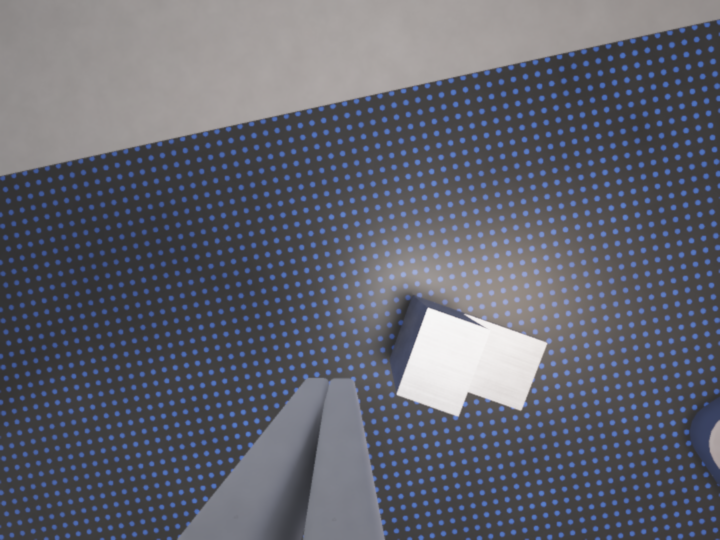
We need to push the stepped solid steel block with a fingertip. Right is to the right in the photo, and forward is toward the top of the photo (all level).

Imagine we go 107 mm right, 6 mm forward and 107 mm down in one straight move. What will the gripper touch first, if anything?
The stepped solid steel block
